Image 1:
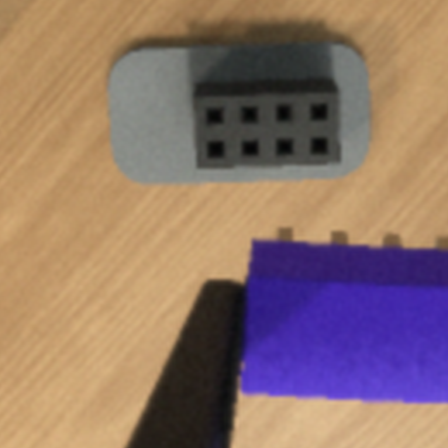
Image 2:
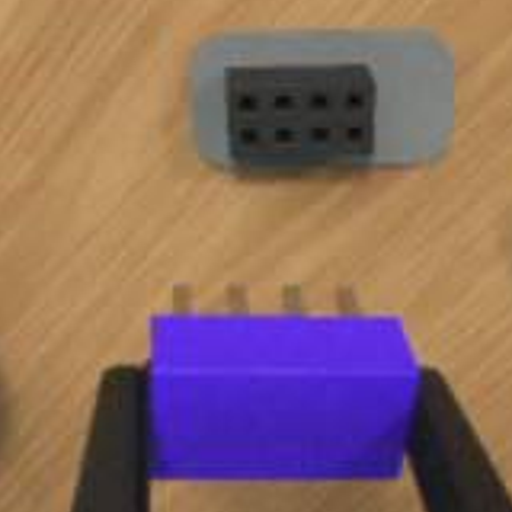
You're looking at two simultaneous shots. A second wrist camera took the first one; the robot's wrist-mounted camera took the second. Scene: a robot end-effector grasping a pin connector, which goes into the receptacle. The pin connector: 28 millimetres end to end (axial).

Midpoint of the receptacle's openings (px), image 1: (267, 130)
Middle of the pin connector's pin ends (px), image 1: (362, 263)
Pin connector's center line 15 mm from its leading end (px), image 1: (367, 303)
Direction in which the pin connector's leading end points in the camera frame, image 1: [0.02, -0.18, 0.98]
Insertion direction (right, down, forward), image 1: [-0.05, -0.18, 0.98]
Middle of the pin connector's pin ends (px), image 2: (261, 315)
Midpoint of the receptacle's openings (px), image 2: (301, 120)
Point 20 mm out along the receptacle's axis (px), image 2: (307, 151)
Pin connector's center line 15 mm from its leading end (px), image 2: (271, 370)
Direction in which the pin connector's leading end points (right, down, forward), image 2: [-0.01, -0.57, 0.82]
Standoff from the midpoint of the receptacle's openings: 86.6 mm
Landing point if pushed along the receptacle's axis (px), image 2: (251, 125)
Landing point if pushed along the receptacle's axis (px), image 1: (317, 126)
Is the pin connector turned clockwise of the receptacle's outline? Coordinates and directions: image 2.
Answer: Yes.
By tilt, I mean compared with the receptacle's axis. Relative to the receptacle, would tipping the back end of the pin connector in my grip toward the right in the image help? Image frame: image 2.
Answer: No
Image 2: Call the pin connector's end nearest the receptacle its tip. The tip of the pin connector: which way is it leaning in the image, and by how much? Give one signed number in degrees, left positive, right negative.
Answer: 4°
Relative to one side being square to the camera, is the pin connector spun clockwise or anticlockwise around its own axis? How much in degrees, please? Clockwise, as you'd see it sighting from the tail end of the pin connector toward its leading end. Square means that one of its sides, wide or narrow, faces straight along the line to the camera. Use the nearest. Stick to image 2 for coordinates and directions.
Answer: 13° clockwise
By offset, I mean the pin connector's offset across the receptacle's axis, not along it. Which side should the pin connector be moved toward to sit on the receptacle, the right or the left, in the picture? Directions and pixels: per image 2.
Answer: right
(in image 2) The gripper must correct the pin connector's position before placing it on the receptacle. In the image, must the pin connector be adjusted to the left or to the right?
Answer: To the right
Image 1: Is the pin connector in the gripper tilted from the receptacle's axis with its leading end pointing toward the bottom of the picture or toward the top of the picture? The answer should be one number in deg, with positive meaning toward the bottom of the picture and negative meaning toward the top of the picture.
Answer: 0
